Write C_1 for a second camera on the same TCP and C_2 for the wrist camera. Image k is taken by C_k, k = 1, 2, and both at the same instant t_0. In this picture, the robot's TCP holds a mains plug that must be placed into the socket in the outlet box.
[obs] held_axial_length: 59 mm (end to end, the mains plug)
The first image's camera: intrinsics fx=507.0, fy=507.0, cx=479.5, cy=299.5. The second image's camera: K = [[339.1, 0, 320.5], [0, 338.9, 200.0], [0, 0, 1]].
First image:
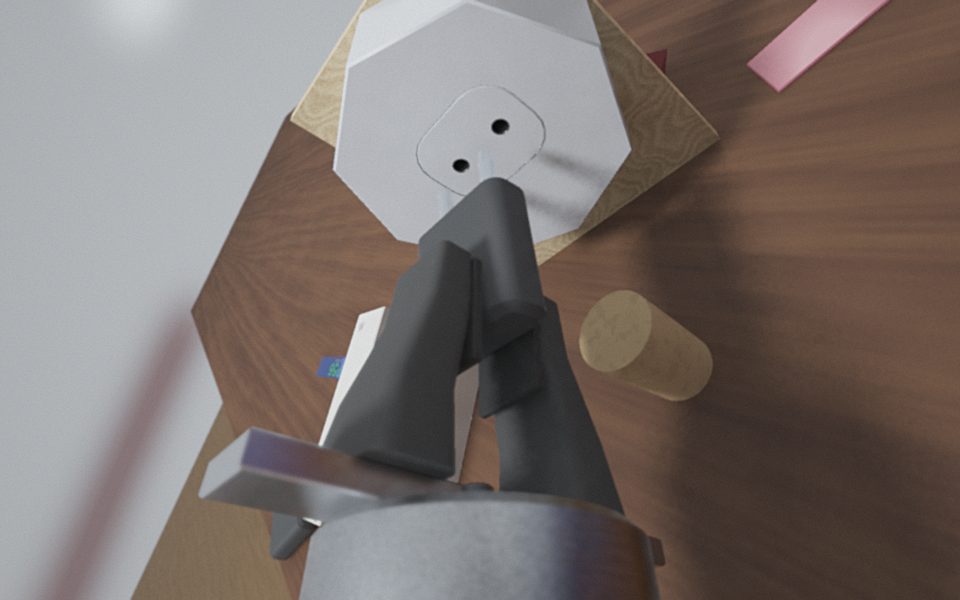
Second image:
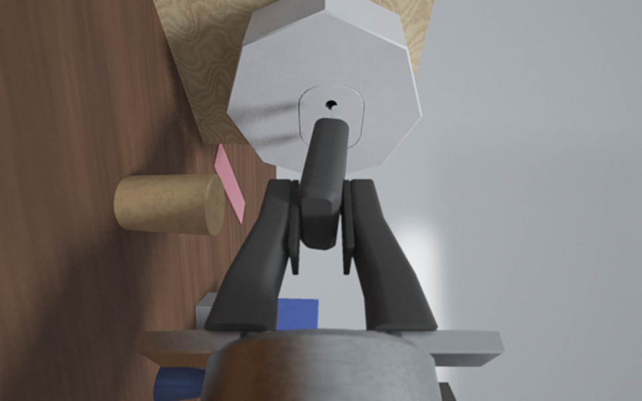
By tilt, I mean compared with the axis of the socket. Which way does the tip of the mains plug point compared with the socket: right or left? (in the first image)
Left
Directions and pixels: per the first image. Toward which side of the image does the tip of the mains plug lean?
Left
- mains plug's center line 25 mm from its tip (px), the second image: [328, 162]
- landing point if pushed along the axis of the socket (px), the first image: [464, 153]
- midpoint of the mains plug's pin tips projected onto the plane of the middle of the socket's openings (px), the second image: [335, 112]
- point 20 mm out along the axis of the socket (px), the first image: [481, 189]
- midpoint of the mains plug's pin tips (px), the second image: [335, 125]
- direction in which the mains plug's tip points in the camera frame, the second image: [0.14, -0.76, 0.63]
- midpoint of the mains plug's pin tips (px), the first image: [464, 174]
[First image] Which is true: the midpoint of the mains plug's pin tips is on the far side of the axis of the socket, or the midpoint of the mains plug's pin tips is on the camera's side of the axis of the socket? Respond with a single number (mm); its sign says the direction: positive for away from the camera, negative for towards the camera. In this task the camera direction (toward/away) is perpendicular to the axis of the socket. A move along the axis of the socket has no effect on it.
2.4
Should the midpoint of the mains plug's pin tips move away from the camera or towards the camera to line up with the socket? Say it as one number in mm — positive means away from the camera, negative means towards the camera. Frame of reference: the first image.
-2.4
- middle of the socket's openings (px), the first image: [480, 147]
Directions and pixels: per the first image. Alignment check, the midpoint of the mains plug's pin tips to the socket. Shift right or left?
right
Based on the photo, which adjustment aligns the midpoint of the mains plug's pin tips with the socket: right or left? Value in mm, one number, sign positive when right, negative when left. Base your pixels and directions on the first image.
5.1
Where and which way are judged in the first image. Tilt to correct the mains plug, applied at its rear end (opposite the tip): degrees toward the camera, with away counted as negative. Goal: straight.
5°
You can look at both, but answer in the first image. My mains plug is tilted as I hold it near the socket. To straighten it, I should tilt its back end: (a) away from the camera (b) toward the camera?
b
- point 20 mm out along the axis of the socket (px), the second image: [330, 148]
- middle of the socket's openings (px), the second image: [330, 120]
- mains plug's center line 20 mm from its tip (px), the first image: [469, 224]
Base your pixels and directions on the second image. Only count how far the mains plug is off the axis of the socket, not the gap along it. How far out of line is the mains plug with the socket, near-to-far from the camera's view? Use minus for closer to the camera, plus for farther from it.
-5.0 mm
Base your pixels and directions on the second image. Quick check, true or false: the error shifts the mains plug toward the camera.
True
